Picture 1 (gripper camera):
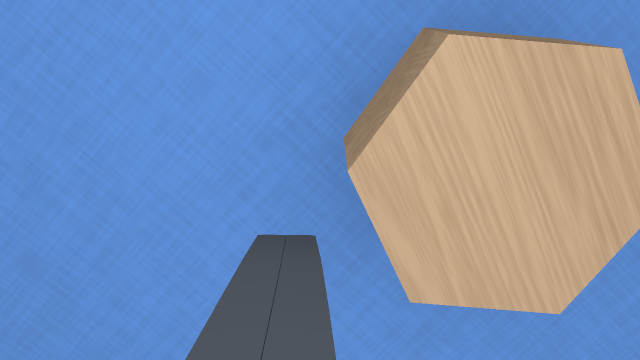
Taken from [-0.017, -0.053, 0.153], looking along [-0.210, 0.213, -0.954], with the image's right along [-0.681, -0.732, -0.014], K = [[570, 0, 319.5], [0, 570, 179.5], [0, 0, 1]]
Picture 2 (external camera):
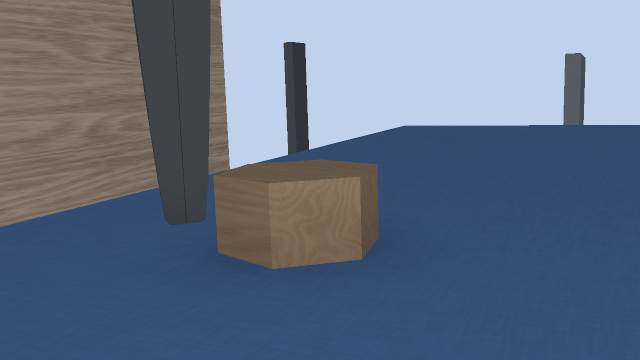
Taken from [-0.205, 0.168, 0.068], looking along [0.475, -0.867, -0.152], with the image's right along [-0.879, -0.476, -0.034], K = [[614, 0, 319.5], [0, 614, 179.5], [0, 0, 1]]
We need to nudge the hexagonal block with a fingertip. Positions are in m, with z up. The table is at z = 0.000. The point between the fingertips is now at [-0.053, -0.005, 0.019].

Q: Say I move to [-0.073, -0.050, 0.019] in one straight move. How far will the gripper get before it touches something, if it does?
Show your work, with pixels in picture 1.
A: Path of the gripper's tip: [287, 242] to [477, 183]
Height above the table: 0.019 m to 0.019 m
After 0.015 m, a finger hits the hexagonal block at [379, 236].
Answer: About 0.015 m
